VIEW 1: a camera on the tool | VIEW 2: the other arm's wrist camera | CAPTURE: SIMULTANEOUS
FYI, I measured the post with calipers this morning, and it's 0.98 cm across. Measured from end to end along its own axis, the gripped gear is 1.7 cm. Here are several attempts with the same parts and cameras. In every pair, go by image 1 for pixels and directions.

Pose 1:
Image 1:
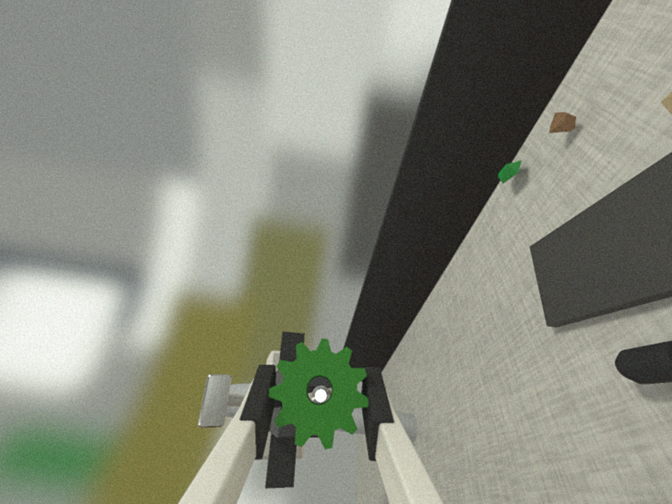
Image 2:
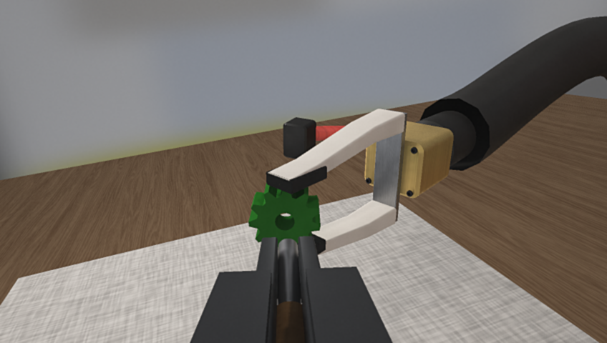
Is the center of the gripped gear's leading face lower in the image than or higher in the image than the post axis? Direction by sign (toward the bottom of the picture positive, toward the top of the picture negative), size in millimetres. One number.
-1.4
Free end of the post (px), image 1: (320, 395)

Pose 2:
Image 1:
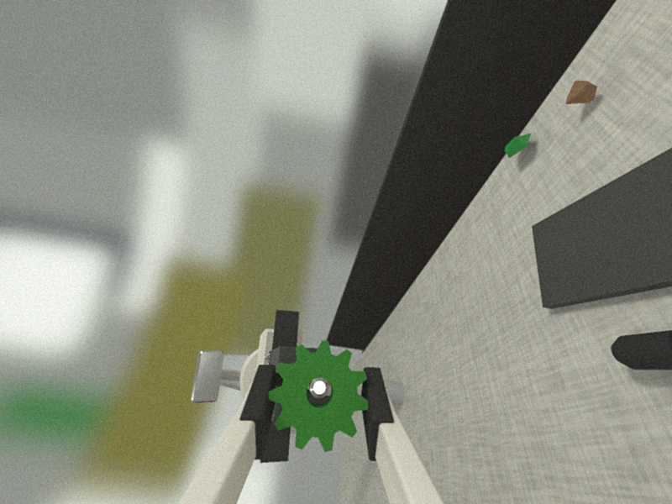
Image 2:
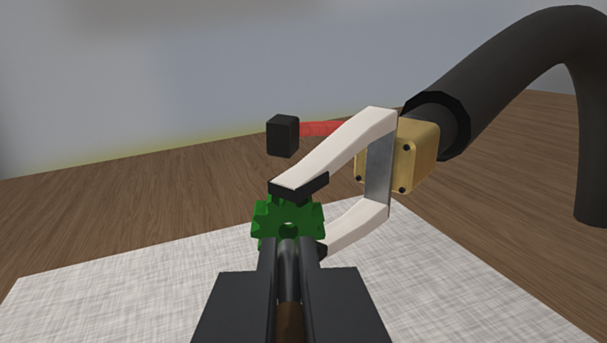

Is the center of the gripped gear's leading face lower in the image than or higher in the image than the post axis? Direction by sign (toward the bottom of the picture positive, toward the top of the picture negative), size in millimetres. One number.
0.4
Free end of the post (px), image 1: (319, 387)

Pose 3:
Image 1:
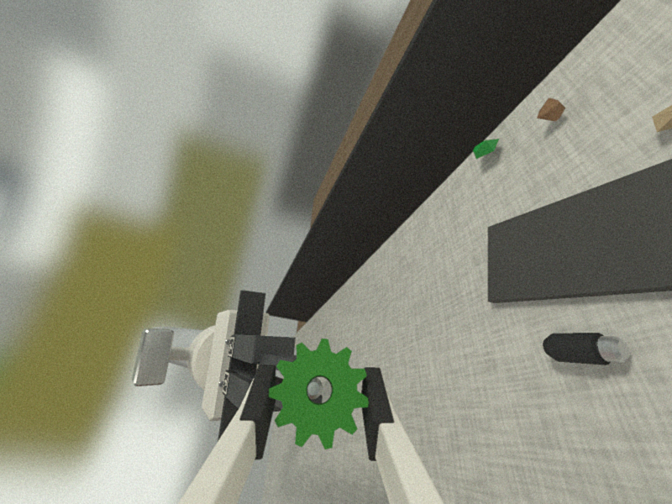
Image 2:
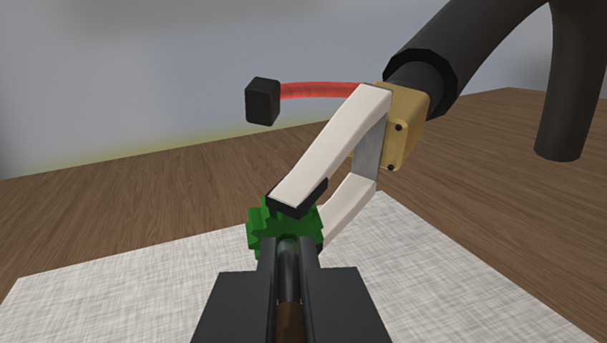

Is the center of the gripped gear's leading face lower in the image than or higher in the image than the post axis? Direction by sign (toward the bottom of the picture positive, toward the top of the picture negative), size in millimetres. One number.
-0.3
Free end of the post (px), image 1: (313, 388)
